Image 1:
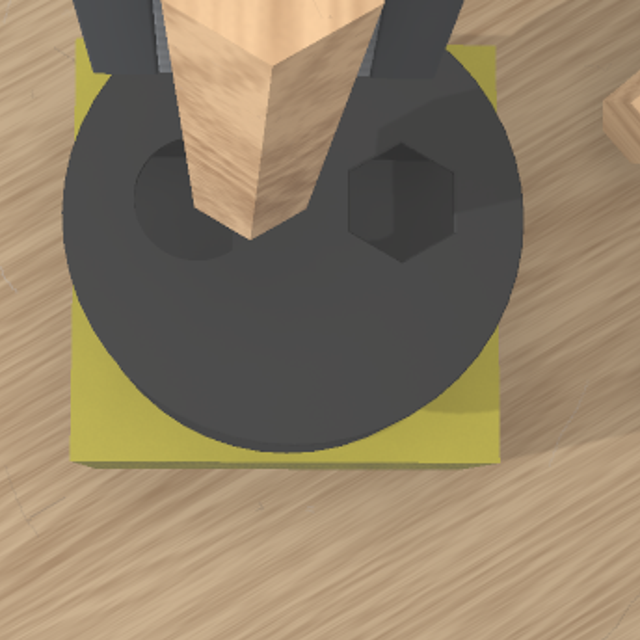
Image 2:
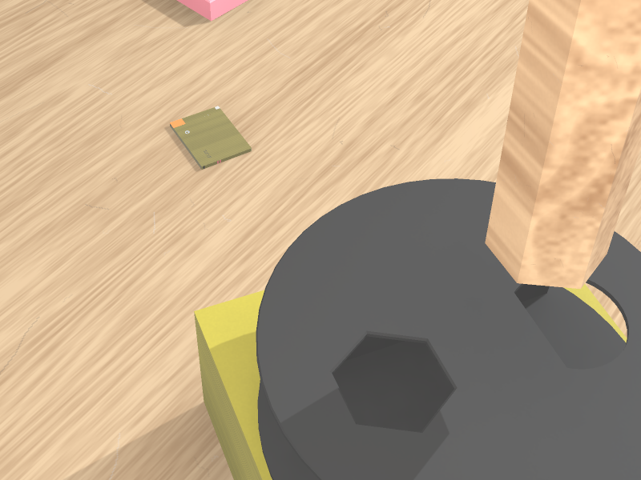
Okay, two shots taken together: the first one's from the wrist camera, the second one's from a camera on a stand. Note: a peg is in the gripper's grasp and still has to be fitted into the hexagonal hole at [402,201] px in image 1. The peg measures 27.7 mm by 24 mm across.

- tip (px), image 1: (250, 175)
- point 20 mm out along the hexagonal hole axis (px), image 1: (417, 175)
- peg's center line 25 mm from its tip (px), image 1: (253, 145)
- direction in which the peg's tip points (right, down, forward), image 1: [-0.03, -0.03, 1.00]
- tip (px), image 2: (545, 248)
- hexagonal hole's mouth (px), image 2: (393, 379)
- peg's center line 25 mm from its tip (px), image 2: (566, 163)
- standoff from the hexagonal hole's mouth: 29 mm
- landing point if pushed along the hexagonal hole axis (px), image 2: (519, 322)
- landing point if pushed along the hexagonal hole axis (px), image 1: (248, 213)
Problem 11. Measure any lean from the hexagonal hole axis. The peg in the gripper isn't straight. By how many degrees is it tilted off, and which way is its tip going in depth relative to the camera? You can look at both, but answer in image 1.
4.9°, tip away from the camera
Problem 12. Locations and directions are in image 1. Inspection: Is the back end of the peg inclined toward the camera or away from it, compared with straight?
The back end is inclined 4.9° toward the camera.
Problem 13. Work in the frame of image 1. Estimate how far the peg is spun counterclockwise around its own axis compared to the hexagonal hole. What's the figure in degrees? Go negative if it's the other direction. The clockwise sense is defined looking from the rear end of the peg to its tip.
0.0
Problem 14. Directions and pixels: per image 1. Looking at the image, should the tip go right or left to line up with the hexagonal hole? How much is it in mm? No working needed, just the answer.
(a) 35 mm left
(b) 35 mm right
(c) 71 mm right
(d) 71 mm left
b
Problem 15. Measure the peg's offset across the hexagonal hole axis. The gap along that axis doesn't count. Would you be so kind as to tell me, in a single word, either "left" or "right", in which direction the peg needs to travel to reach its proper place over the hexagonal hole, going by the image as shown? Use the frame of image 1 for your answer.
right
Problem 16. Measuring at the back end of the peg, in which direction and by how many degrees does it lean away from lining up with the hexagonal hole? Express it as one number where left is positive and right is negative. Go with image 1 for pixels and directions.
-1.6°
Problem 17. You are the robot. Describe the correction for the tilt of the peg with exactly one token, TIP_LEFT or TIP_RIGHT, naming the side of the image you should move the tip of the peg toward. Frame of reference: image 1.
TIP_RIGHT
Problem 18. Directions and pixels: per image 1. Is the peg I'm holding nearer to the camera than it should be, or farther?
It's nearer than it should be.
